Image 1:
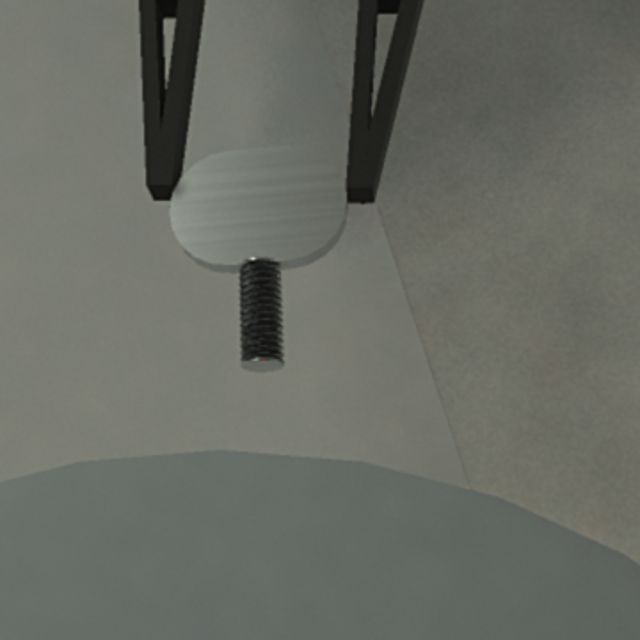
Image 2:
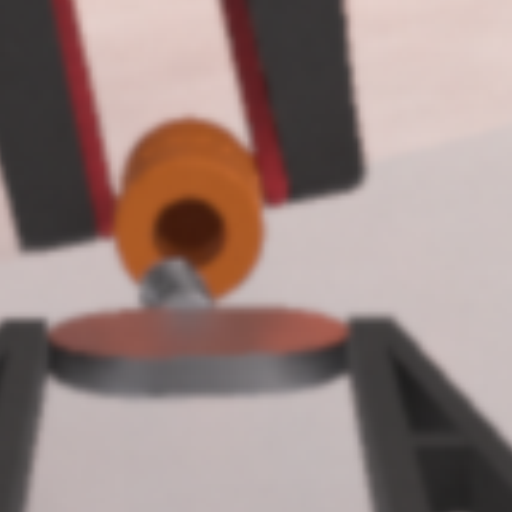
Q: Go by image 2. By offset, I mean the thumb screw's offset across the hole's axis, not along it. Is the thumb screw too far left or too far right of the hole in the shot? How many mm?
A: Left, 1.4 mm

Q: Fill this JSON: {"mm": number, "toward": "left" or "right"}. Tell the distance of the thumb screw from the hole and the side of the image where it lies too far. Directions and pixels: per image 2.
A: {"mm": 1.4, "toward": "left"}

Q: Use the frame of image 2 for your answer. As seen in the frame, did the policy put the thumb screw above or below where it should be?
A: Below

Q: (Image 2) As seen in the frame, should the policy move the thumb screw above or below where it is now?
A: Above

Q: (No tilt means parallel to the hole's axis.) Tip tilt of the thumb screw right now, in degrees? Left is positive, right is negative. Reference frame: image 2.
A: +6°

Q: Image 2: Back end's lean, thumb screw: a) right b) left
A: a

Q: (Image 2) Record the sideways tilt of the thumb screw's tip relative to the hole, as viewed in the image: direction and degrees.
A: Left, 6°
